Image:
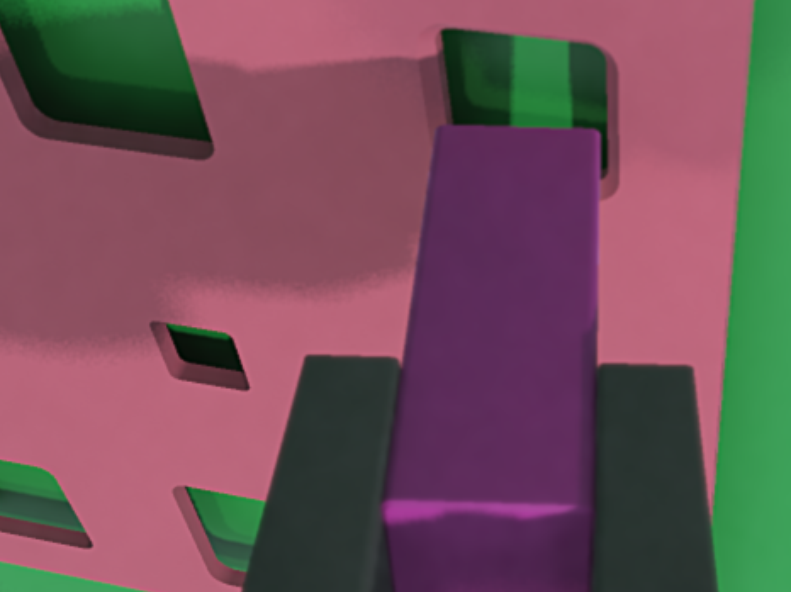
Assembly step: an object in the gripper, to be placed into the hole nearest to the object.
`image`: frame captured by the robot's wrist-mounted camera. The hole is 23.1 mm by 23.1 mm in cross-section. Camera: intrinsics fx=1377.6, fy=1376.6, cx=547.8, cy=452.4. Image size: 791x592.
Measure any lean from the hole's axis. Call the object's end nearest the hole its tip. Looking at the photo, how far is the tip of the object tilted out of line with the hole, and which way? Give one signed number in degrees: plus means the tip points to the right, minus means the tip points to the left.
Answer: -10°

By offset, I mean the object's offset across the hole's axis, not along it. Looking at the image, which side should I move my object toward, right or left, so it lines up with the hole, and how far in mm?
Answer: Left, 3.3 mm

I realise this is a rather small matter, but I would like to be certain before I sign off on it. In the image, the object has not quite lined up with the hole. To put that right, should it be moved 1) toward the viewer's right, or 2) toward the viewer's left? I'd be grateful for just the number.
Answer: 2

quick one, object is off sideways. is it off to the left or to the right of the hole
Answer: to the right

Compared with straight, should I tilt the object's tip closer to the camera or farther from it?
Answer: Closer to the camera.

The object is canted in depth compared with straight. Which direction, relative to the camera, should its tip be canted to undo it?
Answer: Toward the camera

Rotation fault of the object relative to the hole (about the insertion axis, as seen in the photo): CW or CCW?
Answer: CW

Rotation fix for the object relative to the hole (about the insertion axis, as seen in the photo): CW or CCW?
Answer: CCW

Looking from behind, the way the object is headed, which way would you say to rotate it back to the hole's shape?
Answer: Counterclockwise.

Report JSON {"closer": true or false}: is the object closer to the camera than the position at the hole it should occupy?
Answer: {"closer": true}
